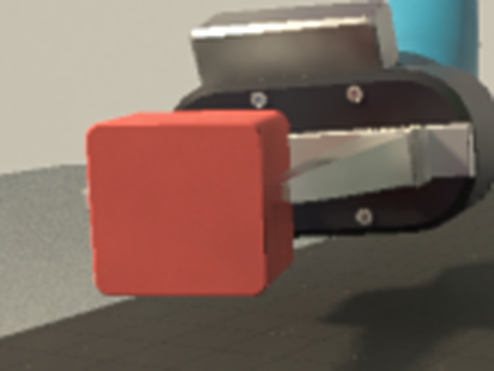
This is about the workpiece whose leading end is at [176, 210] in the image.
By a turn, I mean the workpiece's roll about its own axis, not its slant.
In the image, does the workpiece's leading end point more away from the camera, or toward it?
Toward
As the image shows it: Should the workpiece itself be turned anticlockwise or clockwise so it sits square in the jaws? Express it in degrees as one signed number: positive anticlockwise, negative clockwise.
4
